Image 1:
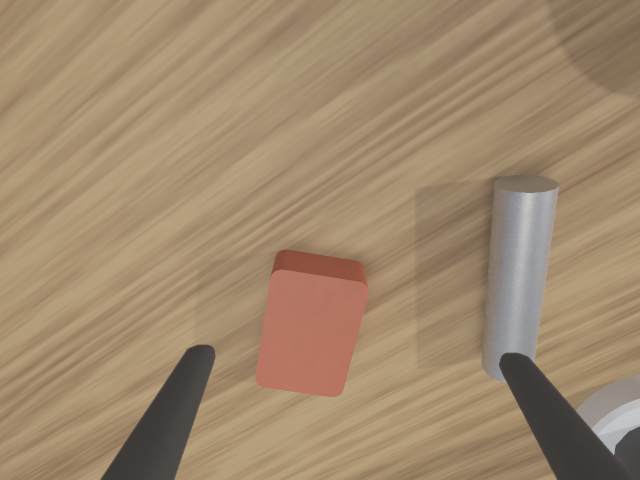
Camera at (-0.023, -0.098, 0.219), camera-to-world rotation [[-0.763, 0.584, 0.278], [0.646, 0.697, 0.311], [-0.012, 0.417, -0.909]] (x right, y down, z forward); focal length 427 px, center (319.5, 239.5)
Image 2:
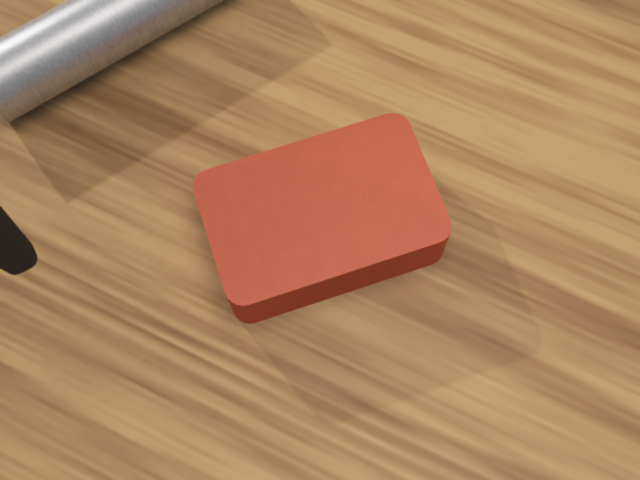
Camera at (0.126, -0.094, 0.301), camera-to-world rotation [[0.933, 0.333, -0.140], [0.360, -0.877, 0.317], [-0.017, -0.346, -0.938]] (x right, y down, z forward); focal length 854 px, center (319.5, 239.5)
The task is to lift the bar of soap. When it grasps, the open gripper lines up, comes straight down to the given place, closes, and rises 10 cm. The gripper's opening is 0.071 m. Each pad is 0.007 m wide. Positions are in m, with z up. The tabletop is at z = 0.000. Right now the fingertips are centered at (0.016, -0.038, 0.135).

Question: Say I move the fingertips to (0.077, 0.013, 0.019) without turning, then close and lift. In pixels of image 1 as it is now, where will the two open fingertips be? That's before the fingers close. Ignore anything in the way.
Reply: (252, 329) and (376, 332)

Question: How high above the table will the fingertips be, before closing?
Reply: 0.019 m

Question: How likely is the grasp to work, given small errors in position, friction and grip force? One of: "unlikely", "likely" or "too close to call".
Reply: likely

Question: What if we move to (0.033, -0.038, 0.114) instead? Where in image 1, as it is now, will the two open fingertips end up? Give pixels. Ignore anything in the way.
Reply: (191, 337) and (425, 343)

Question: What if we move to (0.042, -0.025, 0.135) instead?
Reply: (184, 430) and (441, 437)

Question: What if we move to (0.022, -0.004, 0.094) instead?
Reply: (296, 345) and (491, 350)

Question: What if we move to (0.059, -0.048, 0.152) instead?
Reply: (40, 469) and (344, 477)

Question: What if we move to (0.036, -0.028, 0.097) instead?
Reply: (222, 329) and (426, 334)

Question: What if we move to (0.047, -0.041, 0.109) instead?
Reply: (162, 344) and (382, 350)
